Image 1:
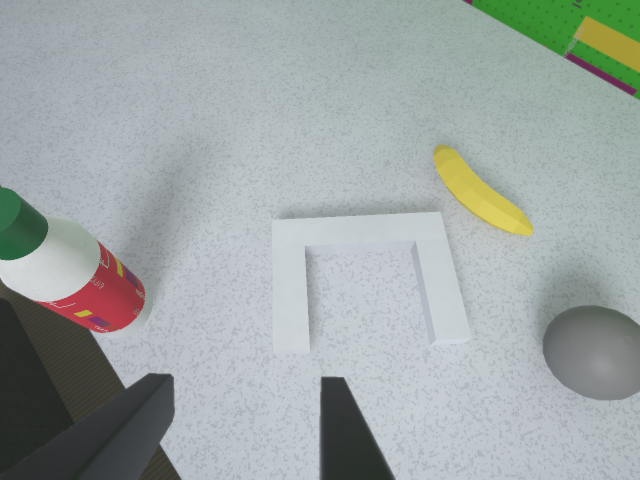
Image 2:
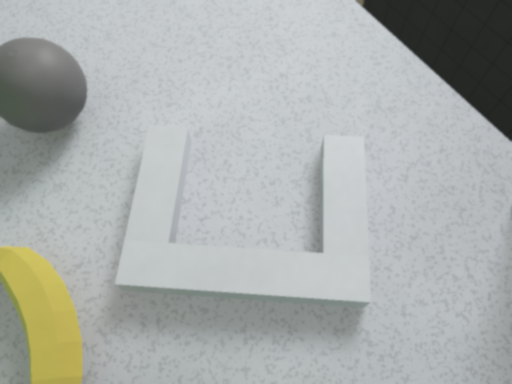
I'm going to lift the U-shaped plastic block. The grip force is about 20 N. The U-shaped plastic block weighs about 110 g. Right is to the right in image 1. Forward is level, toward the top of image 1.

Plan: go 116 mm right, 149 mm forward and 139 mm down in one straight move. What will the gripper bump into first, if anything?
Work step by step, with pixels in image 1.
Path of the gripper's tip: (247, 396) to (439, 213)
Height above the table: 166 mm to 27 mm
Nothing is in the way.
Answer: Nothing
